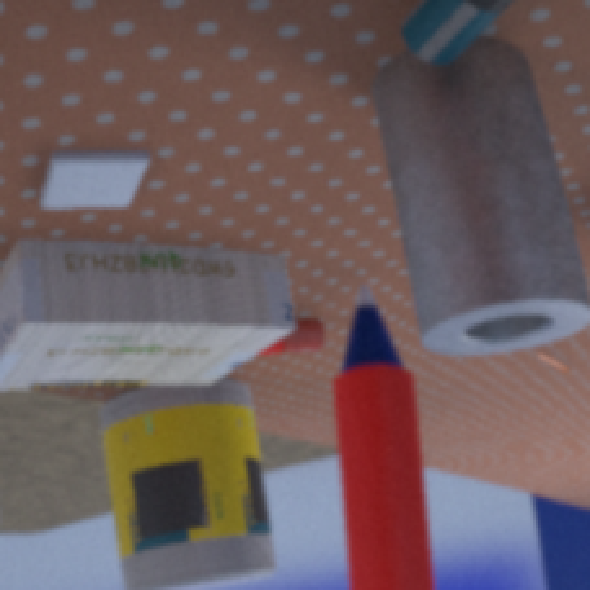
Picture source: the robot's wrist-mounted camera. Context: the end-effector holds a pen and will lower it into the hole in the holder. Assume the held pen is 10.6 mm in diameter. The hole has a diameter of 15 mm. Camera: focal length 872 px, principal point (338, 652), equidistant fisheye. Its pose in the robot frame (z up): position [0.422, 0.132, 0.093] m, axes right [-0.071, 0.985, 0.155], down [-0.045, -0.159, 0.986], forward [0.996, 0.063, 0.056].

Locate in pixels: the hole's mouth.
(508, 329)
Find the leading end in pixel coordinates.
(364, 285)
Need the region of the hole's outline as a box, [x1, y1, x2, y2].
[464, 315, 551, 343]
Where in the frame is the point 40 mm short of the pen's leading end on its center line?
(391, 580)
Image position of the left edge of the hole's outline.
(464, 336)
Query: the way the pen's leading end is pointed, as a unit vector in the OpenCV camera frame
[-0.08, -1.00, 0.03]
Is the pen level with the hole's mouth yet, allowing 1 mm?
yes
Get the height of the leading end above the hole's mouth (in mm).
0.2 mm
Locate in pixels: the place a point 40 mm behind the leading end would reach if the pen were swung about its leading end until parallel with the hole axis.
(413, 579)
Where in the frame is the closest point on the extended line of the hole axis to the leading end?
(508, 330)
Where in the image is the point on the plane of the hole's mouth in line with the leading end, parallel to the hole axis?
(363, 284)
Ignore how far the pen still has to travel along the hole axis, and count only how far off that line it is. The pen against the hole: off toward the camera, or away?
toward the camera
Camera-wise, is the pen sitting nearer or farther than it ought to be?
nearer
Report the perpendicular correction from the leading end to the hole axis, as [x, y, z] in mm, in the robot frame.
[28.3, 27.7, 0.0]
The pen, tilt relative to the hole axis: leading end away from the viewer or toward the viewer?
away
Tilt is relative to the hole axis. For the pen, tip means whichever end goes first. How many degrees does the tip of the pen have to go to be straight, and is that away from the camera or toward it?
5°, toward the camera
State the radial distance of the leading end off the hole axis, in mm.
39.7 mm
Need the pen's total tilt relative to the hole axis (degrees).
6°
